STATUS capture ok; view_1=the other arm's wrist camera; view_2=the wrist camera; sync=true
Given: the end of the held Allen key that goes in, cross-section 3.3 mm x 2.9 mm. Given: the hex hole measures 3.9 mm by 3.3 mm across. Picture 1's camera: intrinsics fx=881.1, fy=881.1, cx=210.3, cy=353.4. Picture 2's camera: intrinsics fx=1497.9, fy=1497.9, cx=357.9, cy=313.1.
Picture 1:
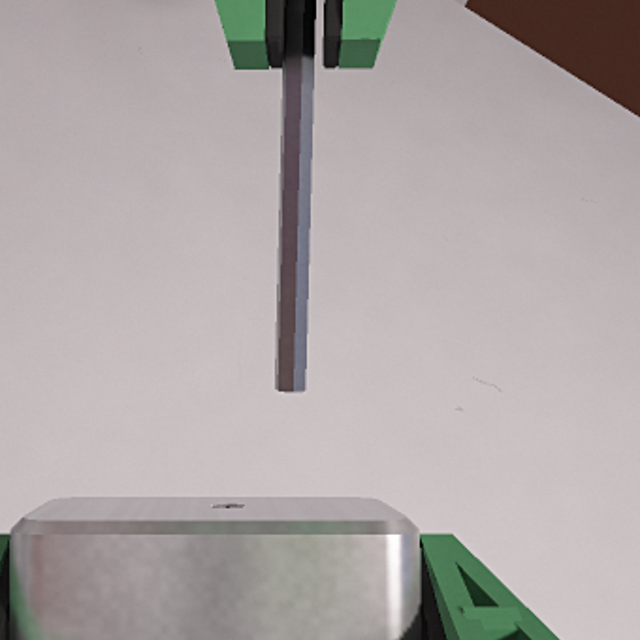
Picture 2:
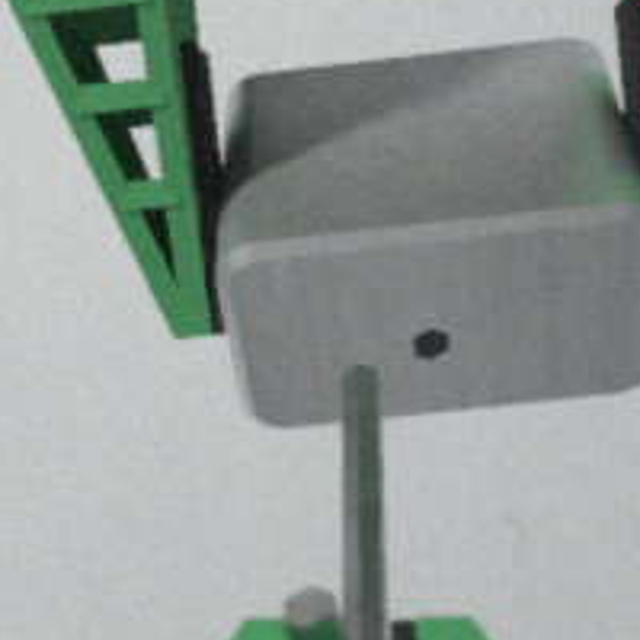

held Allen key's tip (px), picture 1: (289, 391)
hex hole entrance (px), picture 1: (227, 505)
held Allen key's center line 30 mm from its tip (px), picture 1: (297, 94)
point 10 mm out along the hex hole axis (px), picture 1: (227, 414)
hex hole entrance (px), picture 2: (431, 345)
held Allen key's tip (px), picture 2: (361, 378)
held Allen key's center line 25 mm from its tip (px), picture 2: (364, 585)
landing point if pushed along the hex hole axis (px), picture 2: (356, 287)
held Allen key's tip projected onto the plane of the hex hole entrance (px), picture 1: (290, 514)
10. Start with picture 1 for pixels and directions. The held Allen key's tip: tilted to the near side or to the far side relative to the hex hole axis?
far side
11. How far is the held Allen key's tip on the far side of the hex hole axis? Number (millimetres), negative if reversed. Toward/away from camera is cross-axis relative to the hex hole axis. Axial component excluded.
-7.6
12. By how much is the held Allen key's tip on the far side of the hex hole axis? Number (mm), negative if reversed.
-7.6
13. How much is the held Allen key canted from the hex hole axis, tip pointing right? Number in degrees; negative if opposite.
-2
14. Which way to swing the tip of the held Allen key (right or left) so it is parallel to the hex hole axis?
right
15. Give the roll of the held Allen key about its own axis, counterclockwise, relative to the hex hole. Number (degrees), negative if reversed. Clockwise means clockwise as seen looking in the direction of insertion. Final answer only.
7
